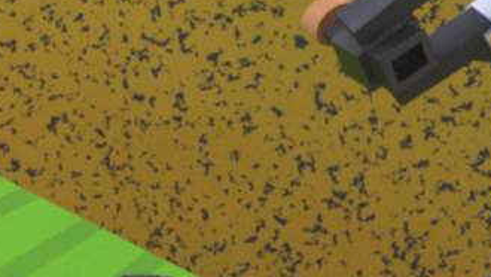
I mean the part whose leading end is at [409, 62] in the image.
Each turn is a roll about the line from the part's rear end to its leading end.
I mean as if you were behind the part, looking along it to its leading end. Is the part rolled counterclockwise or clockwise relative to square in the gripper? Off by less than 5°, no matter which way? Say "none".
Counterclockwise
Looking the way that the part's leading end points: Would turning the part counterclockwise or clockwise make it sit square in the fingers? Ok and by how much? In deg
Clockwise, 9°
